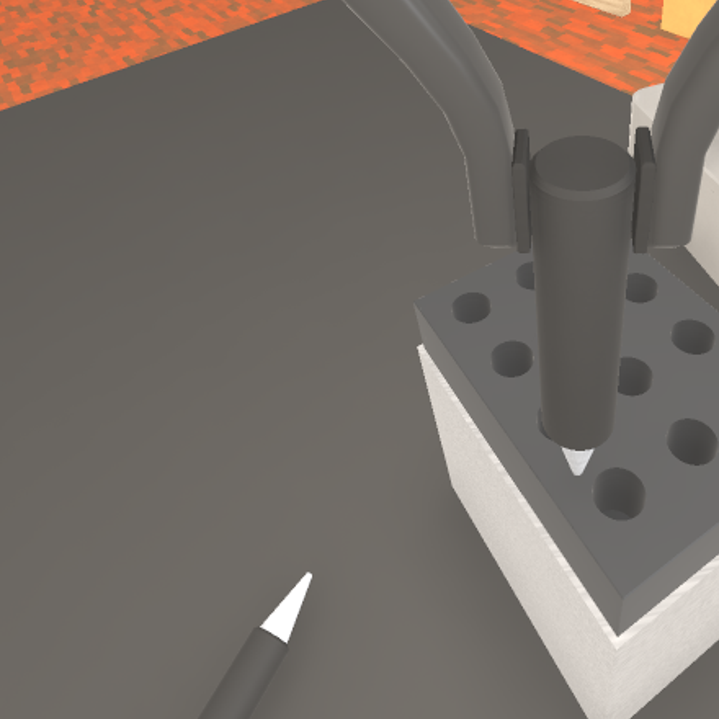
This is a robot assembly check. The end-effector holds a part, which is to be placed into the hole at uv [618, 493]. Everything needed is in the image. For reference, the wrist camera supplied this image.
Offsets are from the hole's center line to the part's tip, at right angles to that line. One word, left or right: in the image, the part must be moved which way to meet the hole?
right
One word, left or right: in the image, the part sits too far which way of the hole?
left
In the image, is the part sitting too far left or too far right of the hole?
Left
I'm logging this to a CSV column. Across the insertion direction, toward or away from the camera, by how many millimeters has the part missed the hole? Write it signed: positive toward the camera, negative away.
-3.2
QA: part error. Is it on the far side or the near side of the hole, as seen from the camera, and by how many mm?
Far side, 3.2 mm
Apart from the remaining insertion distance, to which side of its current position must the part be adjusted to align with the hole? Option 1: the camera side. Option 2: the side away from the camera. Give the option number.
1
